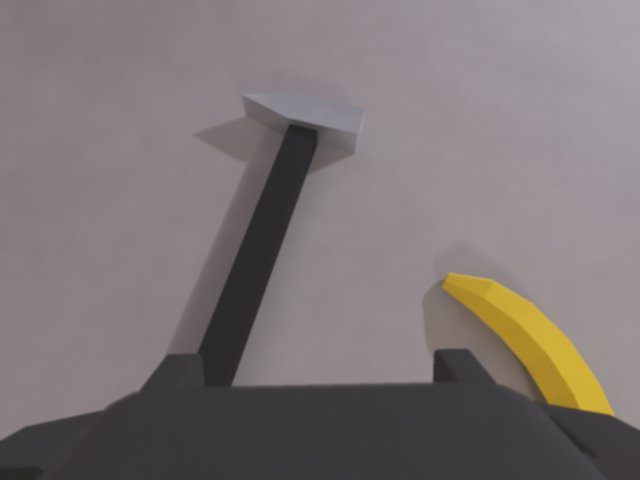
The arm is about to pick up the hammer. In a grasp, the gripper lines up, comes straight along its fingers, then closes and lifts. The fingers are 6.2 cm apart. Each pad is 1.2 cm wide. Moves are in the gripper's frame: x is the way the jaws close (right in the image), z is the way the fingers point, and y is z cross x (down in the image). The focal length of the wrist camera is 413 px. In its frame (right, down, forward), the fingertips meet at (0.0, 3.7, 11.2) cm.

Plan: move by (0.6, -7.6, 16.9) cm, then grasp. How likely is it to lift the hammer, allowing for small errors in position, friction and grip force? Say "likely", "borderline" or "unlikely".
borderline

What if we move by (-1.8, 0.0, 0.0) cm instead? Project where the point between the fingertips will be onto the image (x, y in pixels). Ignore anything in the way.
(252, 376)

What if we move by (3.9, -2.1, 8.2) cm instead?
(400, 242)

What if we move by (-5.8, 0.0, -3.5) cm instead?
(10, 475)

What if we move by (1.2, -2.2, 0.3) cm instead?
(360, 294)

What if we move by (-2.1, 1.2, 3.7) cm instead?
(261, 355)

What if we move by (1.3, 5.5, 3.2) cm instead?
(355, 468)

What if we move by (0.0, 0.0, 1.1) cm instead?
(318, 357)
